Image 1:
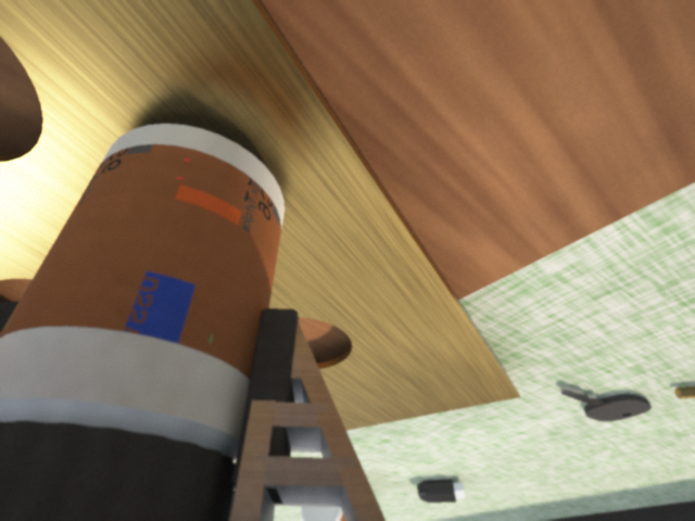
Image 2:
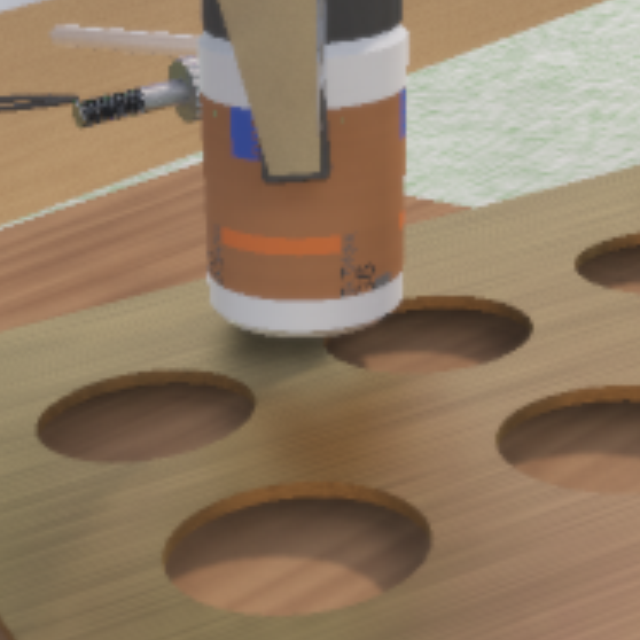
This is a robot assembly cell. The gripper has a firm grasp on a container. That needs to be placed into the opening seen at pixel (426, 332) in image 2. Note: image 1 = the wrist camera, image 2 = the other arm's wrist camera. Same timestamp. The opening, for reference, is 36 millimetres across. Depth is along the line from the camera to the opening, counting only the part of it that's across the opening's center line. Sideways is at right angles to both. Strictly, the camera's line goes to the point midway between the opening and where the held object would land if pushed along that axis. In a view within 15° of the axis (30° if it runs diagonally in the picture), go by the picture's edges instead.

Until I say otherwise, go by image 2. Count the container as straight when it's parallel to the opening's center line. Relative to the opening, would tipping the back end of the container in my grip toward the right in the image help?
No

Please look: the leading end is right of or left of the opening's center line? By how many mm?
Left, 21 mm

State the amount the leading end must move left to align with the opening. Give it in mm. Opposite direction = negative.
-21

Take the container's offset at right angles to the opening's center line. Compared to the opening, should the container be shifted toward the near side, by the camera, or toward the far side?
Toward the near side, 14 mm.
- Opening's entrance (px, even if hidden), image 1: (173, 255)
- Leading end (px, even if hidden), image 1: (200, 192)
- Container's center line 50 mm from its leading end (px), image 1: (110, 454)
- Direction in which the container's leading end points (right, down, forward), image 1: [0.03, -0.81, 0.59]
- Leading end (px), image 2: (305, 304)
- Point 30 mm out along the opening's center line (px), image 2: (417, 161)
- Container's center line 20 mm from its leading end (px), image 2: (304, 198)
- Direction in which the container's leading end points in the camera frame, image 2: [0.05, 0.88, 0.48]
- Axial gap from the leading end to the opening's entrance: 2 mm
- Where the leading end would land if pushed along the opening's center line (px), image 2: (306, 313)
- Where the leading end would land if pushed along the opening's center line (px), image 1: (202, 186)
